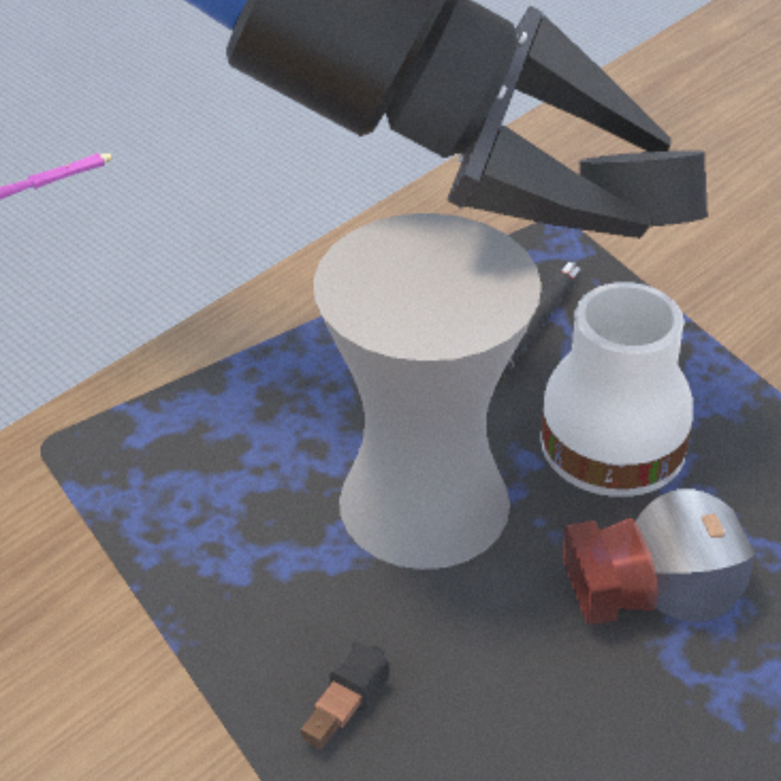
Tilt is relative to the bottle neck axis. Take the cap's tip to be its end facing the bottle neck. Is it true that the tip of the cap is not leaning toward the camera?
No
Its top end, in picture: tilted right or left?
left
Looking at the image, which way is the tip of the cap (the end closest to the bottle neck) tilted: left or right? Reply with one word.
right
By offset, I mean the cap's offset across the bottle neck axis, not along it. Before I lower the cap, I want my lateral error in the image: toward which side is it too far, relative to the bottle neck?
The right.
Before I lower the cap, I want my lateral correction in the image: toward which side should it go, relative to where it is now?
The left.
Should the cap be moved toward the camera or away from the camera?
toward the camera
